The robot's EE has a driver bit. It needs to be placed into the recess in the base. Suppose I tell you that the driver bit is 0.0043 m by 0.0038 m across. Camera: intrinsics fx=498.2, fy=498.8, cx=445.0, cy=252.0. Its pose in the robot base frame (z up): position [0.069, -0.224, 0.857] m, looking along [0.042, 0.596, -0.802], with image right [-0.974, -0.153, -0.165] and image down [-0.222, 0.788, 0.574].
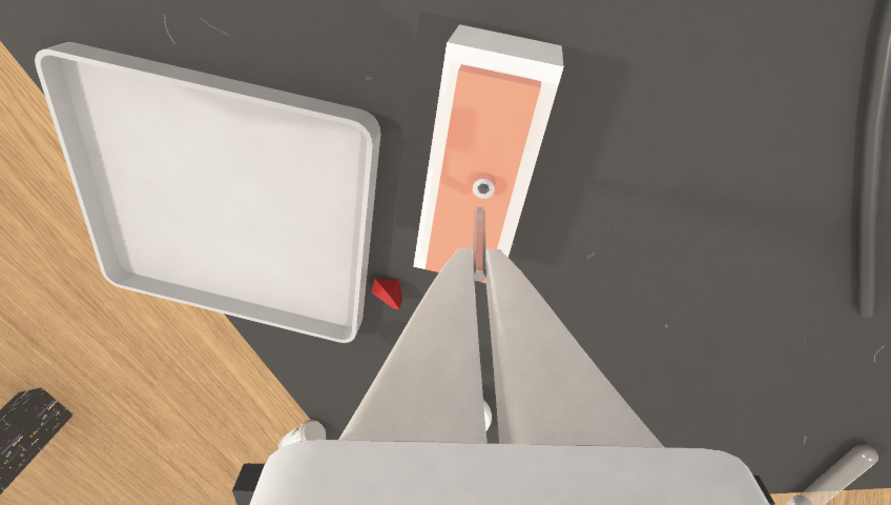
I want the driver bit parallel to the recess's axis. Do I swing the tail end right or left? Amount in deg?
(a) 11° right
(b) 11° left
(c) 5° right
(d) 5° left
d
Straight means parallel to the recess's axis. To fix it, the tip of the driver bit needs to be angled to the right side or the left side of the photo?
It needs to be angled to the right side.
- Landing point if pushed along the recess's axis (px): (481, 200)
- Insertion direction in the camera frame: [0.17, -0.57, 0.80]
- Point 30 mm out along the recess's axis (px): (474, 231)
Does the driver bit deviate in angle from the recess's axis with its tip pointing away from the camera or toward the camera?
Away
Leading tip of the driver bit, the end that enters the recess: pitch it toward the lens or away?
Toward the lens
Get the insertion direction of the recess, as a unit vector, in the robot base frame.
[0.00, 0.00, -1.00]
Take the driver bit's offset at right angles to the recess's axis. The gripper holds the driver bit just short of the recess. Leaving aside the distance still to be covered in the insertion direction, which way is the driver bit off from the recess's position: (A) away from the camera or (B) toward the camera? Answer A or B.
A
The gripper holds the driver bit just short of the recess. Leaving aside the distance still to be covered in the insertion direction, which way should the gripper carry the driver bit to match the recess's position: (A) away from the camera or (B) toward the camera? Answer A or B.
B
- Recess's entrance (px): (483, 188)
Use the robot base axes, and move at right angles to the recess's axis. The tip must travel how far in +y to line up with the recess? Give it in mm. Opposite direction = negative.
-5.3
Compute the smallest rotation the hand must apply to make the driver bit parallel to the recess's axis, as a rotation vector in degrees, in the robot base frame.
[-7, 5, 0]
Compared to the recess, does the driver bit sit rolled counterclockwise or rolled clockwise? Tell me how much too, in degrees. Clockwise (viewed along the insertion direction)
Counterclockwise, 9°
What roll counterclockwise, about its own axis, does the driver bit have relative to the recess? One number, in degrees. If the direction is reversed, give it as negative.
9
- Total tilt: 8°
